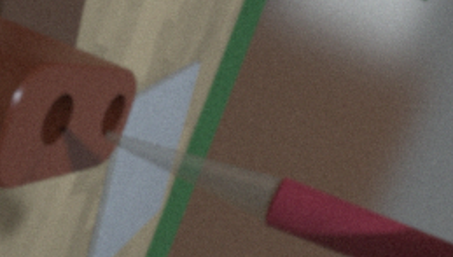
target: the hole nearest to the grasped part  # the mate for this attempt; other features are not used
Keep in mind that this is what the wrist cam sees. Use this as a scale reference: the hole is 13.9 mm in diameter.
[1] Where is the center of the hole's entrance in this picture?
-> [57, 119]
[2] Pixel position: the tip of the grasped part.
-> [107, 135]
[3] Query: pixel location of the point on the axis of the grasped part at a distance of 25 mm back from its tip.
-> [204, 173]
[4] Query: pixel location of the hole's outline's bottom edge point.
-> [46, 145]
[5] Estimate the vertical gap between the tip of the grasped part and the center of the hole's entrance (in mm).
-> 12
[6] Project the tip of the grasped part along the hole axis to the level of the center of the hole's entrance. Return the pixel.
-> [57, 116]
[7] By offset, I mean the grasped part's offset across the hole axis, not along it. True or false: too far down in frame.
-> False
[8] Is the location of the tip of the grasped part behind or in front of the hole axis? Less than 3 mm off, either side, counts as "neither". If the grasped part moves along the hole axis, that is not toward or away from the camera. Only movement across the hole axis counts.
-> neither
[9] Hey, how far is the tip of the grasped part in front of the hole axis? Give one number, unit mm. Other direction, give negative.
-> 1
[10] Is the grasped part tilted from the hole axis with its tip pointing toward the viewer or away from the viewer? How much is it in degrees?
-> 0.0°
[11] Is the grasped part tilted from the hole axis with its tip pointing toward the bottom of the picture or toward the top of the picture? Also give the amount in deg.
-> 0.0°
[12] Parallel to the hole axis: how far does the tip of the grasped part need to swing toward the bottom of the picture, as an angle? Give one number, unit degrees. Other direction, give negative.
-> 0.0
